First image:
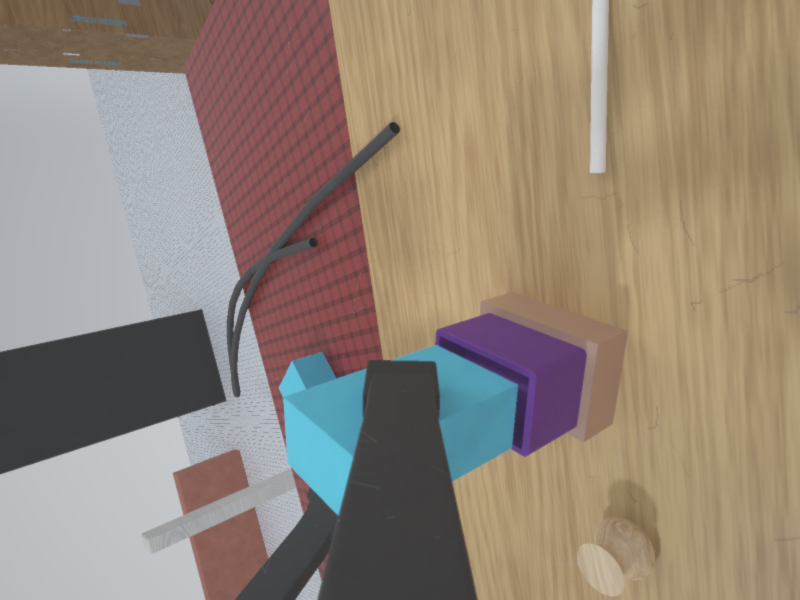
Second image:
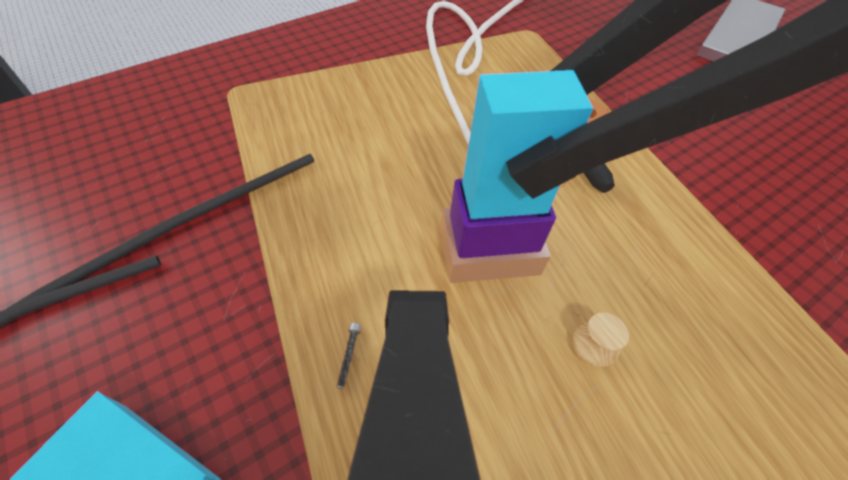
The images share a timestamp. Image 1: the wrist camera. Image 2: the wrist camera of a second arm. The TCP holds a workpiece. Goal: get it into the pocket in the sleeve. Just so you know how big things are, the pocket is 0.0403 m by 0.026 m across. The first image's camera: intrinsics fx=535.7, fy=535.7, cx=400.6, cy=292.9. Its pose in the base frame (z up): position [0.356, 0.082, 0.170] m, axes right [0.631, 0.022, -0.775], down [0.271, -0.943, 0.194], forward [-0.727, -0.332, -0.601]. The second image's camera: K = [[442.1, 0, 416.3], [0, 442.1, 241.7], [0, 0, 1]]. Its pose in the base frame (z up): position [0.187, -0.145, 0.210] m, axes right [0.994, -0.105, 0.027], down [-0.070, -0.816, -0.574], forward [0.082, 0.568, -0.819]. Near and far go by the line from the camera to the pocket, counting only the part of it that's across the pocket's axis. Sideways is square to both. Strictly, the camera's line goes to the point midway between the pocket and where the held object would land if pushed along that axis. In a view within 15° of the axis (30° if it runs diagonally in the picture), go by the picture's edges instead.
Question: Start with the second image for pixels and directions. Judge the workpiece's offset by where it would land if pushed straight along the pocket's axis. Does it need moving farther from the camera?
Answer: Yes.
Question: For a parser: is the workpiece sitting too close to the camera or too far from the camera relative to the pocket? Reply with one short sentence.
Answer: It is too close to the camera.
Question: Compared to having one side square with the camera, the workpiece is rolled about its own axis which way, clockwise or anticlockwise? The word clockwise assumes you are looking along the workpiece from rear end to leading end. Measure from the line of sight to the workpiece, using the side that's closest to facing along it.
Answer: Anticlockwise
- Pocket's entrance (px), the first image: (478, 389)
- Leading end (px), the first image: (472, 393)
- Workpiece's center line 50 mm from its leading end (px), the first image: (349, 447)
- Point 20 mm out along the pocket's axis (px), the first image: (435, 408)
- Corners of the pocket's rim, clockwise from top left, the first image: (439, 335), (529, 377), (521, 449), (436, 399)
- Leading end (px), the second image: (504, 197)
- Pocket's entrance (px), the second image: (504, 198)
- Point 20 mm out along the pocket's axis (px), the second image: (512, 169)
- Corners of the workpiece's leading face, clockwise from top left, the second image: (462, 182), (535, 177), (548, 213), (470, 219)
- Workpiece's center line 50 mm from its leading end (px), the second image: (528, 113)
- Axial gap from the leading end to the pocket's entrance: 2.2 mm
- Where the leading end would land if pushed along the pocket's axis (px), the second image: (503, 200)
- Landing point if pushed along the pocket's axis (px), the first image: (476, 391)
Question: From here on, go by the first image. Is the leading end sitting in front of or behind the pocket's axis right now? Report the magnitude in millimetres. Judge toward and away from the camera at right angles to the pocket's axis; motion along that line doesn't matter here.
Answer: Behind, 1.3 mm
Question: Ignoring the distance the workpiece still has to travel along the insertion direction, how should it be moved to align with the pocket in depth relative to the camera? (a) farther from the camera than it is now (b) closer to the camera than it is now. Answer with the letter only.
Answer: b
